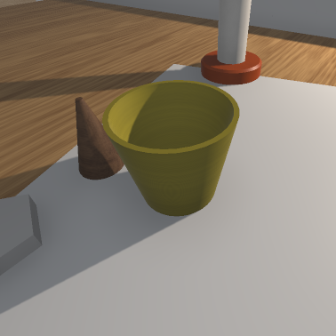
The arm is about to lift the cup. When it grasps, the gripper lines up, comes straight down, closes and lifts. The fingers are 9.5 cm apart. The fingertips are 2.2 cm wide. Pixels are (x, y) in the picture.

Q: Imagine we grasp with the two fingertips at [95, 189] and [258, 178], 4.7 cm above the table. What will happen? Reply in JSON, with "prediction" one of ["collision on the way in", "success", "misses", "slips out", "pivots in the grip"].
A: {"prediction": "slips out"}
